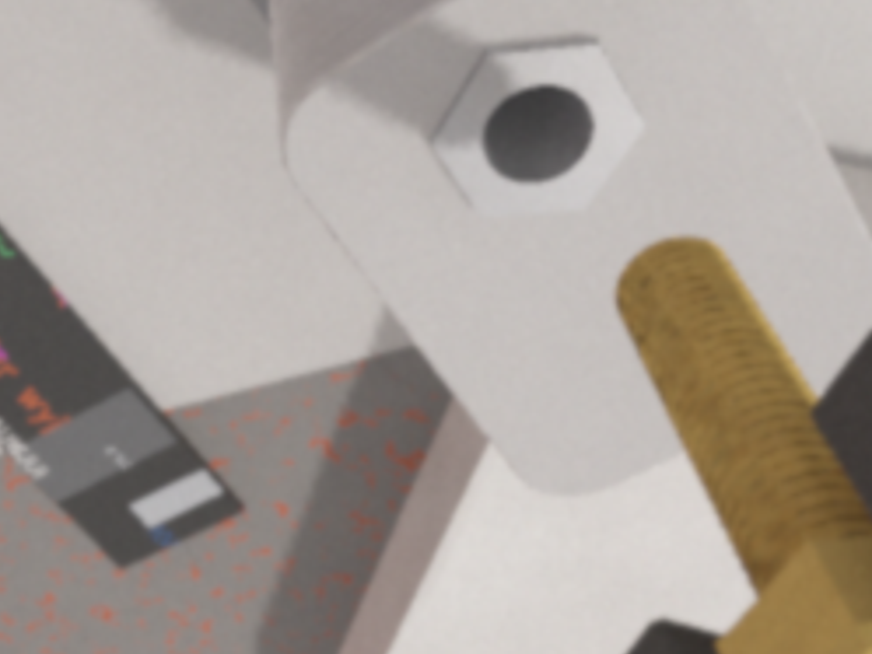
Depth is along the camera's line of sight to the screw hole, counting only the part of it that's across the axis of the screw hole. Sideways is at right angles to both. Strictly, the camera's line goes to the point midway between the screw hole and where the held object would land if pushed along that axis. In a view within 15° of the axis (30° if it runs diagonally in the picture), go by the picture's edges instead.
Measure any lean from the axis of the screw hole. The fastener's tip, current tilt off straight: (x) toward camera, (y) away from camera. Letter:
y
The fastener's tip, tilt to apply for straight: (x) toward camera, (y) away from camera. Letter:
x
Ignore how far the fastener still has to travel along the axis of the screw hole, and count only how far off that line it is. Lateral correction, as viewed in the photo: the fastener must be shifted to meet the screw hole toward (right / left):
Left
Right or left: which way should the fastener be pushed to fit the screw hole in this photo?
It should be pushed to the left.
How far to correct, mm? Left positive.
6.1 mm
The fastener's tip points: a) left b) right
a
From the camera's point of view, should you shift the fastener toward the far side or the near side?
The near side
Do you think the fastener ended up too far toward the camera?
No
